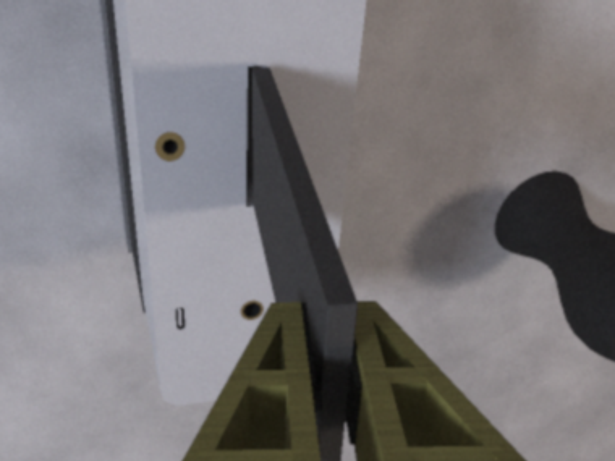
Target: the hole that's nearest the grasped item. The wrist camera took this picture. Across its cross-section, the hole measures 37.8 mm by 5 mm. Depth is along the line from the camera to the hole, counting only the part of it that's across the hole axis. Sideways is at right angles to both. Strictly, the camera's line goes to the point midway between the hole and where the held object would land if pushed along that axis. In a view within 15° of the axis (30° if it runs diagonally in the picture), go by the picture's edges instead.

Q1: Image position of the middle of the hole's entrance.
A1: x=255, y=140
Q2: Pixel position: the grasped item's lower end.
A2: x=261, y=141
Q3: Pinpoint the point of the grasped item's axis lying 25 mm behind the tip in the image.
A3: x=273, y=186
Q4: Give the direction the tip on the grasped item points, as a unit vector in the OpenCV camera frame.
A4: [-0.11, -0.67, 0.74]
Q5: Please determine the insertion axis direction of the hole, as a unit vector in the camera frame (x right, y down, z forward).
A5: [-0.22, -0.65, 0.73]
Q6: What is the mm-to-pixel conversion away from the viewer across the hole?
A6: 3.6
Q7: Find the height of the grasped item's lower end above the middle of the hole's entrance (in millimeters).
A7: 2.8
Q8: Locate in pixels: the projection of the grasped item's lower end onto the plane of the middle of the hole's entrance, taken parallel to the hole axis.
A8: x=258, y=137
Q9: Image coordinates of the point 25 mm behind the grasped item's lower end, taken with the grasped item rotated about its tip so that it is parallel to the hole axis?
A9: x=285, y=184
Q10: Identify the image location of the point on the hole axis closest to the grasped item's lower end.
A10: x=258, y=144
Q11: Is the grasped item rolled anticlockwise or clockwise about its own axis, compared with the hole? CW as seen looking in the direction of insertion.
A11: Anticlockwise
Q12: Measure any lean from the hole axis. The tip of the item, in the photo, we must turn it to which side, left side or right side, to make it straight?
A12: left
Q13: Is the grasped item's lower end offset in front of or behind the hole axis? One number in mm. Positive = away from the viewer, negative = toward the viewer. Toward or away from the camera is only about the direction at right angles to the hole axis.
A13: -0.3
